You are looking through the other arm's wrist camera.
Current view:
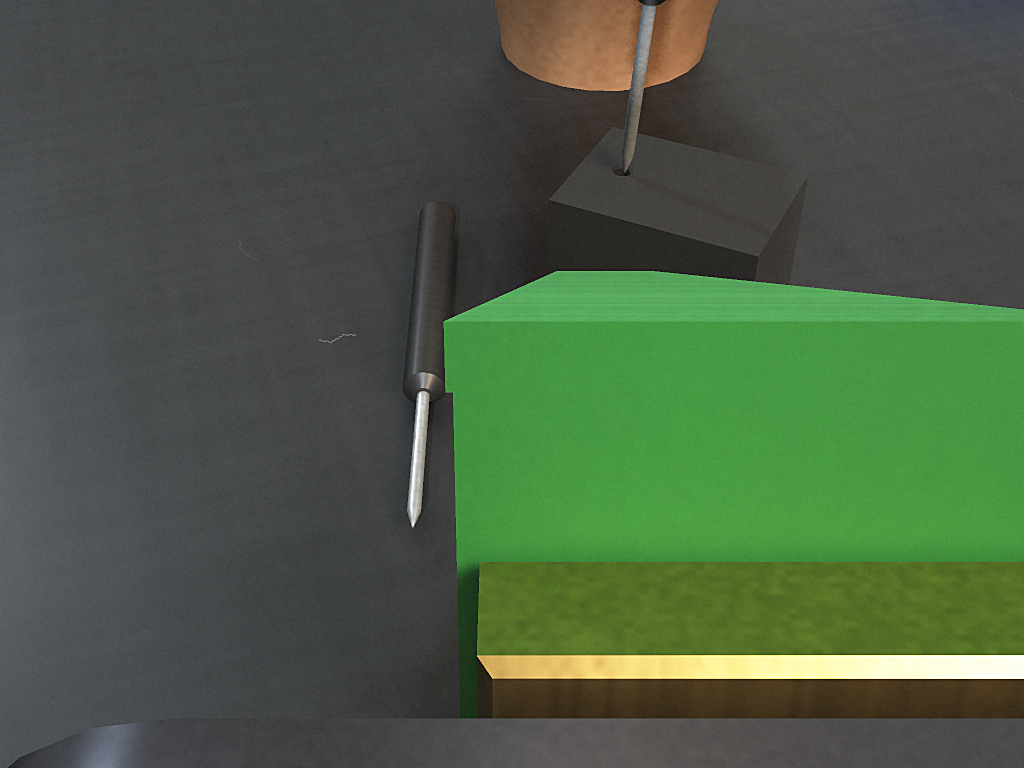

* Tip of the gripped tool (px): [624, 172]
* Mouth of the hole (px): [622, 170]
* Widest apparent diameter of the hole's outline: 16 px
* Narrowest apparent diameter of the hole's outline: 9 px
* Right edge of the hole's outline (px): [630, 170]
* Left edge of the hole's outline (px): [614, 170]
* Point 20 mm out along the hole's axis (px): [629, 54]
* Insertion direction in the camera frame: [0.01, 0.75, 0.66]
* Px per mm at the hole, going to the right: 6.3
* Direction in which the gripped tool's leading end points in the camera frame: [-0.07, 0.78, 0.62]
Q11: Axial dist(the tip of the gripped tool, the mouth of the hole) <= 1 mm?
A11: Yes
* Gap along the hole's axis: 0.2 mm
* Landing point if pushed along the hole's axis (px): [624, 173]
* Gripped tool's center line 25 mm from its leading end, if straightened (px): [633, 24]
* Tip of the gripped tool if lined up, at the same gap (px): [622, 169]
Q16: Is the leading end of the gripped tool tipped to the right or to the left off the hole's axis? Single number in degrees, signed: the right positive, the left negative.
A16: -4
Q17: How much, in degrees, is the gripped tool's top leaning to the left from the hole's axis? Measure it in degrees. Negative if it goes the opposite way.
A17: -4
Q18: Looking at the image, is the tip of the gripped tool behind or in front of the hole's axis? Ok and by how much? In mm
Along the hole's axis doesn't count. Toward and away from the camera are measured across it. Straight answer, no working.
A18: In front, 0.7 mm
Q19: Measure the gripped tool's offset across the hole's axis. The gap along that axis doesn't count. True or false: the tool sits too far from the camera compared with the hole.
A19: False
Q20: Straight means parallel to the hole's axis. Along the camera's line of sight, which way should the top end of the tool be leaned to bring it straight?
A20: Toward the camera
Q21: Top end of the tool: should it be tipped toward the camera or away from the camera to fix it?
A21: toward
